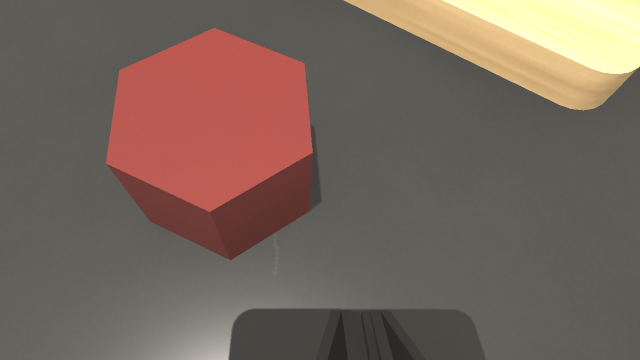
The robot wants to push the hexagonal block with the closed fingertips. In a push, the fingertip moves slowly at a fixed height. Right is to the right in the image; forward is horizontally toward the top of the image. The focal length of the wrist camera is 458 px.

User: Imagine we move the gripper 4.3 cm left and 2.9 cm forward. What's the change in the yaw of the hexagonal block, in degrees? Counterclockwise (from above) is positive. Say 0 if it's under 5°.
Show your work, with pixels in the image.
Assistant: The push goes from (358, 339) to (131, 182).
In the image, it goes mostly left.
The center of mass is at (222, 146).
The push's line passes below the center of mass.
Pushing left, below the center of mass, turns it clockwise.
Answer: -51

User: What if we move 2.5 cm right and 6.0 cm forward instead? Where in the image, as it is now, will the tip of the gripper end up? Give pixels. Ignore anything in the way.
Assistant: (455, 66)
